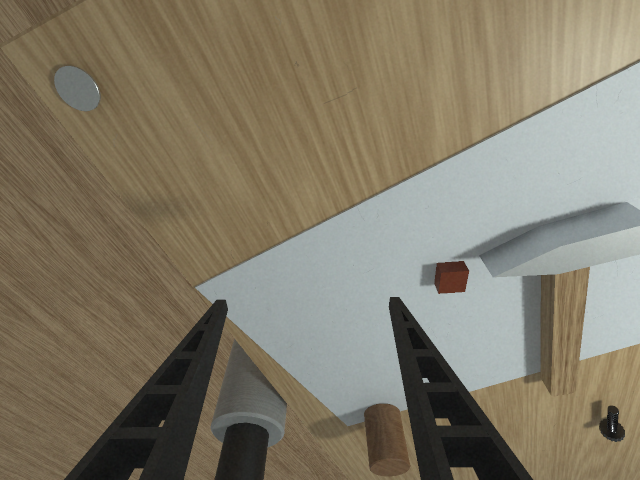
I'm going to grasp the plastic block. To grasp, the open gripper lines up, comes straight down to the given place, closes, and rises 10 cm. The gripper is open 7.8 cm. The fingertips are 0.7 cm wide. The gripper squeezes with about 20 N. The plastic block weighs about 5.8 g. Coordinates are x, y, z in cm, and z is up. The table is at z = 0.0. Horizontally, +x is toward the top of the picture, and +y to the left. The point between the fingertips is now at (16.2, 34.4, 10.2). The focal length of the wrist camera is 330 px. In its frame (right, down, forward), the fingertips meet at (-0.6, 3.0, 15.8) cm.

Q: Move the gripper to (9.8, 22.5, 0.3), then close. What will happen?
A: It's held firmly, and lifts cleanly.

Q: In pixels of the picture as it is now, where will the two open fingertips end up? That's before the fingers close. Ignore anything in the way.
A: (408, 273) and (502, 272)
